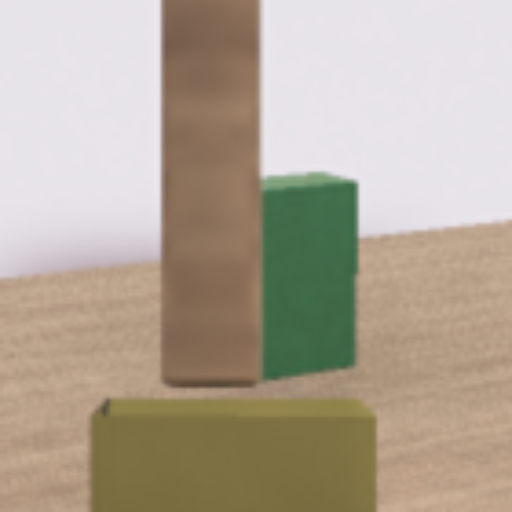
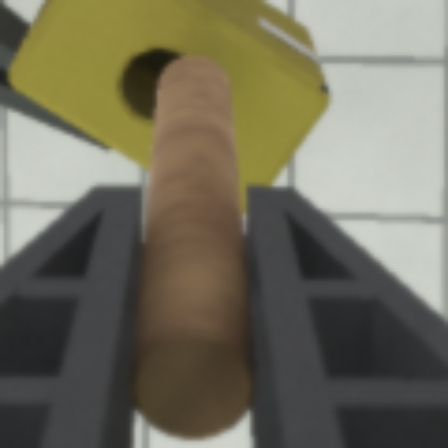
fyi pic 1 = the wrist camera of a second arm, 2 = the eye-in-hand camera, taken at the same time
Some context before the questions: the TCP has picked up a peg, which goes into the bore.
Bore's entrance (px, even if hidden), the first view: (238, 403)
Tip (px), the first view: (210, 386)
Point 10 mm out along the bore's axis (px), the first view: (238, 286)
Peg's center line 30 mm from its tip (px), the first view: (211, 43)
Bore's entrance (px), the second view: (158, 86)
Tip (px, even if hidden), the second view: (194, 89)
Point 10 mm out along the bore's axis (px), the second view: (156, 110)
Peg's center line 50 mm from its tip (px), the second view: (193, 251)
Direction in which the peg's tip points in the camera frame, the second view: [0.01, -0.31, 0.95]
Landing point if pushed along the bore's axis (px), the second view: (194, 86)
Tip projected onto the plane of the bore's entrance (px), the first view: (210, 404)
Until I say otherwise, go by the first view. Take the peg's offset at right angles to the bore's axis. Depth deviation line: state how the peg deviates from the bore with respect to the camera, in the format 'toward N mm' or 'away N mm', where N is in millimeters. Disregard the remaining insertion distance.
away 3.6 mm
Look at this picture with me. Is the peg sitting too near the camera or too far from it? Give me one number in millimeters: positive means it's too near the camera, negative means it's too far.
-3.6 mm
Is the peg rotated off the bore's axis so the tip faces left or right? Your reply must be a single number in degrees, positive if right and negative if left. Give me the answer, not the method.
0
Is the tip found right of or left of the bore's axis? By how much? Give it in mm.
Left, 2.4 mm
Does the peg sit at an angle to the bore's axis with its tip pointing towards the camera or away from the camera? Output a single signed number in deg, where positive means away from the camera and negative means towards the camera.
0
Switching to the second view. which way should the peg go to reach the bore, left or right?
left
